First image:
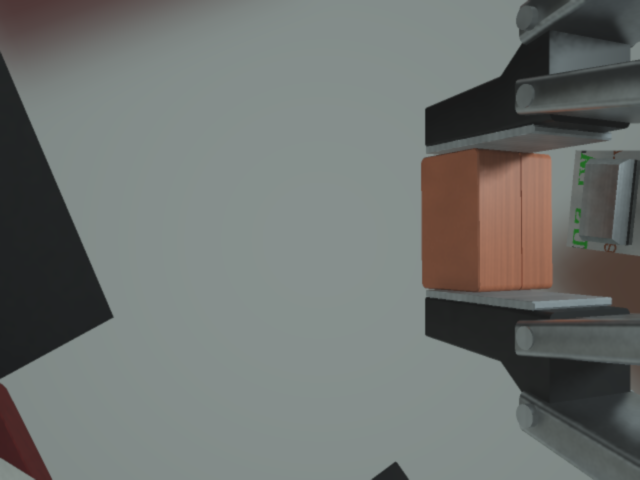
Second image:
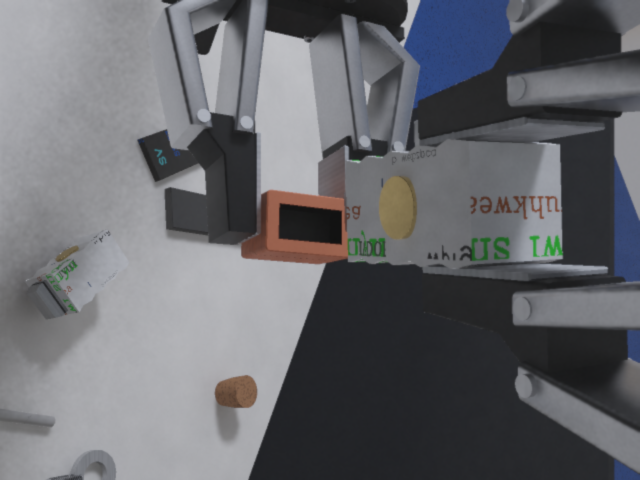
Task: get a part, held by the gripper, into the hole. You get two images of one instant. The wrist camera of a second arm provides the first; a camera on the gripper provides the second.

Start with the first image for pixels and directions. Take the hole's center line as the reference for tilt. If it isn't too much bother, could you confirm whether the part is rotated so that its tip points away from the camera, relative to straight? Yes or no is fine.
No
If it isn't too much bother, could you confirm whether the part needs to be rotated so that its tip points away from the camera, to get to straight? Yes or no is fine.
Yes
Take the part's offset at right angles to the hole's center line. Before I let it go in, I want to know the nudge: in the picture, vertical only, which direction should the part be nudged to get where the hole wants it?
Down
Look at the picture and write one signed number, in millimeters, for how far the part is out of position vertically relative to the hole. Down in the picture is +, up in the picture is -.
-7 mm
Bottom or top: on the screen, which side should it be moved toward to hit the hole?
bottom
